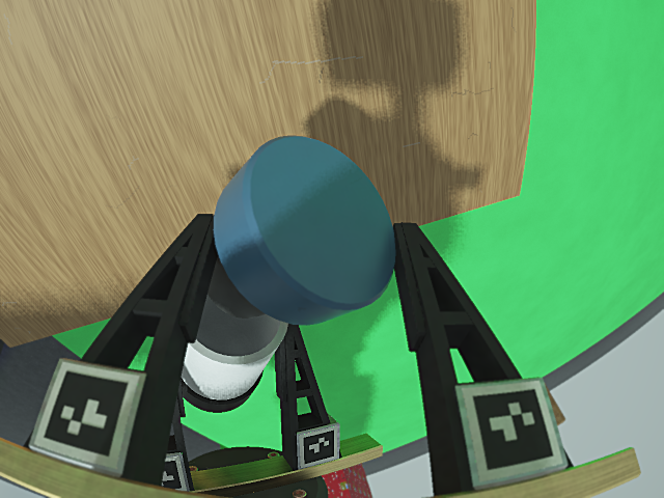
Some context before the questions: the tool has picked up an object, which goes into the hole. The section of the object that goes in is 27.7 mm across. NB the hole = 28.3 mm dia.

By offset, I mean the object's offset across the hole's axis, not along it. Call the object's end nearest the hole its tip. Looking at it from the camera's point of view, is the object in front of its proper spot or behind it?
behind
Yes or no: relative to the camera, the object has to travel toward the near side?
Yes
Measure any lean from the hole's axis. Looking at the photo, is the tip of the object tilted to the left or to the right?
To the left.
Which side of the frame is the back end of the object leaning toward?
Right
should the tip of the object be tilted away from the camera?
no
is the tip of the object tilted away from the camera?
yes
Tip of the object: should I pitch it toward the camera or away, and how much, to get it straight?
Toward, 7°
